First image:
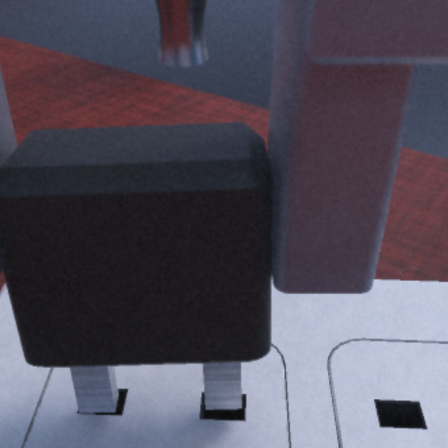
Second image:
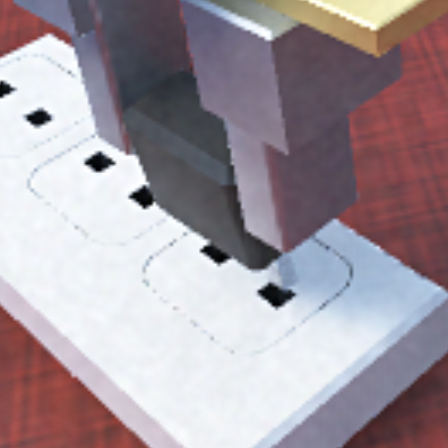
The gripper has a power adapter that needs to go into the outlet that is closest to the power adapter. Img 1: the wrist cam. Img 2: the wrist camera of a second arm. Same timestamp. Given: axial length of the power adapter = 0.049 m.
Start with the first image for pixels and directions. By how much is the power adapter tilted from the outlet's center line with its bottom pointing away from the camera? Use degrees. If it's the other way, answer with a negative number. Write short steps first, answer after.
Bottom at (161, 404)
30 mm back along its center line: (145, 260)
If it were straight, that would be at (151, 272)
The difference has a component of 13.0 px further from the camera
At about 4.15 px/mm, that's 13.0 / 4.15 = 3.1 mm
Its top leans asin(3.1 / 30) = 6° that way, so its bottom points nearer to the camera
So: -6
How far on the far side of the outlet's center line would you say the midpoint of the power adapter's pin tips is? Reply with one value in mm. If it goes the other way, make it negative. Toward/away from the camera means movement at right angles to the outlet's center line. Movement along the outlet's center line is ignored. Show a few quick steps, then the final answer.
The first image: bottom at (161, 404), outlet at (162, 403)
The second image: bottom at (251, 260), outlet at (246, 272)
Let g be the gap along the axis, d the offset away from the first image's camera, and s the offset to the right in the first image
s ≈ -0.2 mm
In the first image it looks -0.1 mm out along the axis: 0.62 g + 0.78 d = -0.1
In the second image it looks 2.5 mm out along the axis: 0.72 g - 0.45 d + 0.53 s = 2.5
Solving: g = 2.4 mm, d = -2.0 mm
So: -2.0
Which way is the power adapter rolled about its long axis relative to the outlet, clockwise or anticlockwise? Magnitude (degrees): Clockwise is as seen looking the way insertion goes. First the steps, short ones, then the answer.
Across its bottom, its midline runs from (81, 406) to (241, 402)
Matched to the outlet, that would run from (82, 403) to (241, 405)
So it's rolled about 3° anticlockwise
So: 3 degrees anticlockwise
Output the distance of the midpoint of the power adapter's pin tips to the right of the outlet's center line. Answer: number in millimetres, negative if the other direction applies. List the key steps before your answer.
Bottom at (161, 404), outlet at (162, 403)
Gap along the axis ≈ 2.4 mm
Pushed straight in, it lands at (162, 413)
Its miss has a component of 1.4 px to the left
Scale that way ≈ 5.58 px/mm
Offset = 1.4 / 5.58 = 0.3 mm
So: -0.3
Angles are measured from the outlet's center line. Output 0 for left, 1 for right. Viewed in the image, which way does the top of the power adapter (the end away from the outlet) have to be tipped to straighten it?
1
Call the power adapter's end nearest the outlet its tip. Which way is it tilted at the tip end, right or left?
right
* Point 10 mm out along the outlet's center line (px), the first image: (160, 365)
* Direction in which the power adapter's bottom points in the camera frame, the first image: [0.04, 0.89, 0.46]
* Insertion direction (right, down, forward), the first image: [0.00, 0.84, 0.55]
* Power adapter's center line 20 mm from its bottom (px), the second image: (233, 205)
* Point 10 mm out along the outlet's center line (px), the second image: (239, 242)
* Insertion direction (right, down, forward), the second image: [0.06, 0.82, 0.57]
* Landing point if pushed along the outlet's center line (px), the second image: (253, 267)
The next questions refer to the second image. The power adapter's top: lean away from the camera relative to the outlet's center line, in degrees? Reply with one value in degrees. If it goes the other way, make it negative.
-5
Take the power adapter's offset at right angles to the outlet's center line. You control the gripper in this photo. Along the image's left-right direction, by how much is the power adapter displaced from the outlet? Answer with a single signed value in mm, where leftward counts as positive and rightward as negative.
-1.7 mm
